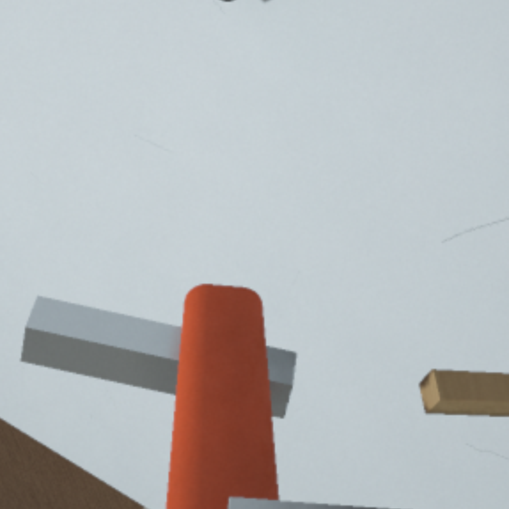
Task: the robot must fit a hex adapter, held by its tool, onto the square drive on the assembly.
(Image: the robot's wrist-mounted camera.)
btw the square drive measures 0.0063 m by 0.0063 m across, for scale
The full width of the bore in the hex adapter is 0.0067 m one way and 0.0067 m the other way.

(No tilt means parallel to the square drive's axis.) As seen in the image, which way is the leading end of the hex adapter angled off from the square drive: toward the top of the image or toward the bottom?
bottom

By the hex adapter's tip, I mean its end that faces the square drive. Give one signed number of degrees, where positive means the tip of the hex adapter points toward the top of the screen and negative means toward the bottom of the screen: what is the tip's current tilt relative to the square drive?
-10

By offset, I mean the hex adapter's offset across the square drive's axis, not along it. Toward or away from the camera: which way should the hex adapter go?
Away from the camera

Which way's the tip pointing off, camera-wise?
Toward the camera.

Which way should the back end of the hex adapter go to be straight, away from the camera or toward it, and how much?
Toward the camera, 12 degrees.

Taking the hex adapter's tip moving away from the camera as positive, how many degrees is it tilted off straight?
-12°
